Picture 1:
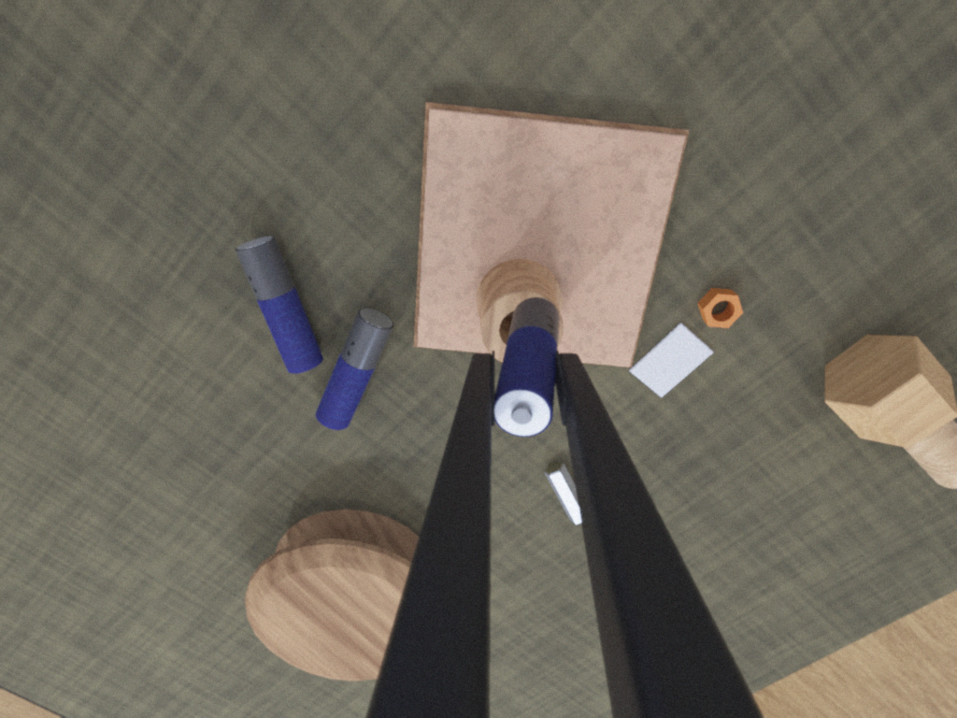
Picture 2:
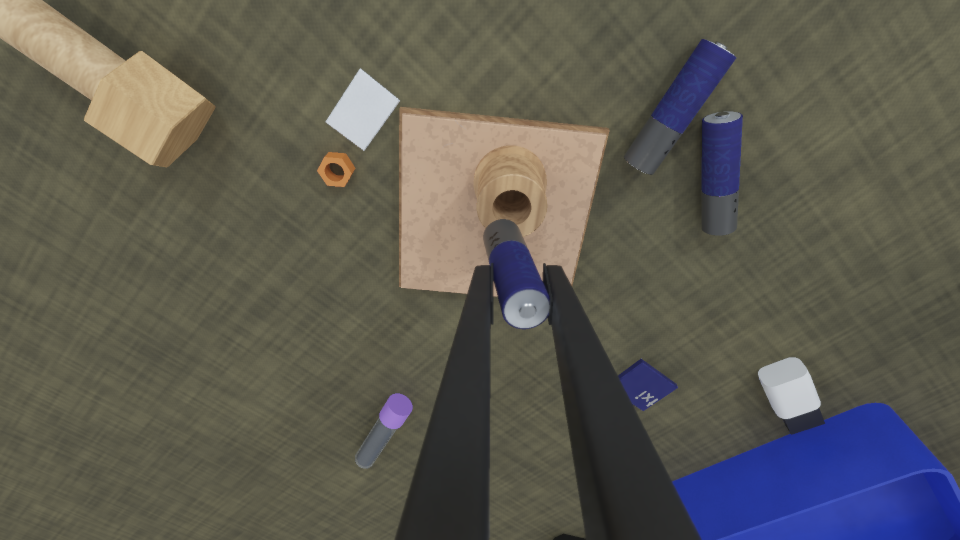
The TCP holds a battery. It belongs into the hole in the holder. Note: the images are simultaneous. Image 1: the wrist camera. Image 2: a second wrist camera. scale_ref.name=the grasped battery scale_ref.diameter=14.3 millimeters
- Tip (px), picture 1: (536, 318)
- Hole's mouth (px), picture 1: (521, 330)
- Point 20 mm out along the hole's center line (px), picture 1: (524, 358)
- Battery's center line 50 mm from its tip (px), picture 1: (522, 413)
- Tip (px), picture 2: (501, 236)
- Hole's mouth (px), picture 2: (511, 208)
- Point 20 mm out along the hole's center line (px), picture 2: (513, 232)
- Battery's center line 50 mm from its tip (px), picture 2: (527, 309)
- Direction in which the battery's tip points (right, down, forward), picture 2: [-0.10, -0.48, 0.87]
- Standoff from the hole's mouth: 8.1 mm
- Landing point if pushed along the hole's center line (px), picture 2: (501, 226)
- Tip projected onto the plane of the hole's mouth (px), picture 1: (534, 308)
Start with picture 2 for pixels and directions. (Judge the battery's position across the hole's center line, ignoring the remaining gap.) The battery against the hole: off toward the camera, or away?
away
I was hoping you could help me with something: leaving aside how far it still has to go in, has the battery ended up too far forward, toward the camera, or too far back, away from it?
back
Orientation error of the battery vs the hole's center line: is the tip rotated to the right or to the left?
Left
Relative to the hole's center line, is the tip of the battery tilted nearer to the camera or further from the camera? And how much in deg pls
Further, 3.3°
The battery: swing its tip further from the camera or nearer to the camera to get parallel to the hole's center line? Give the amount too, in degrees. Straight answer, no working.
Nearer, 3.3°
